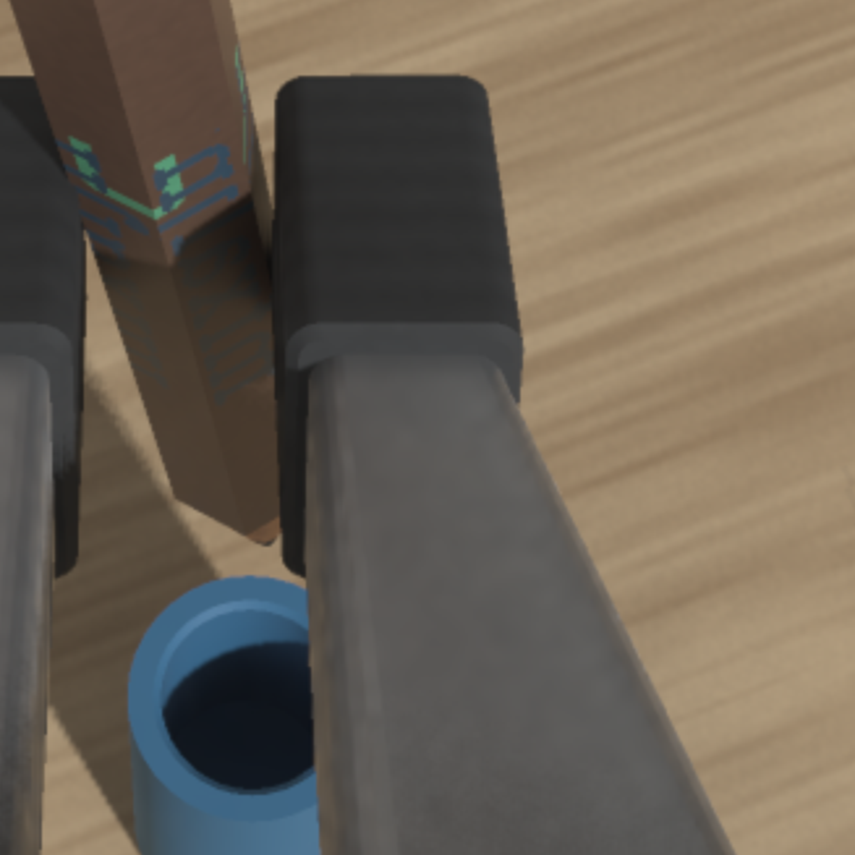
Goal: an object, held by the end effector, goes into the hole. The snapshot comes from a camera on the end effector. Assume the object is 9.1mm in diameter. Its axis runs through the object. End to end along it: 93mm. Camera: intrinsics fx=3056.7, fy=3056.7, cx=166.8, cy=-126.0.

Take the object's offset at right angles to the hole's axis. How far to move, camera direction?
2.6 mm toward the camera.
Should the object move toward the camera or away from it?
toward
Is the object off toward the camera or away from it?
away
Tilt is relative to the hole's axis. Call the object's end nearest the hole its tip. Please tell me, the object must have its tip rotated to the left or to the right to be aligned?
To the left.
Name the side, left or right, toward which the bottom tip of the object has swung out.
right
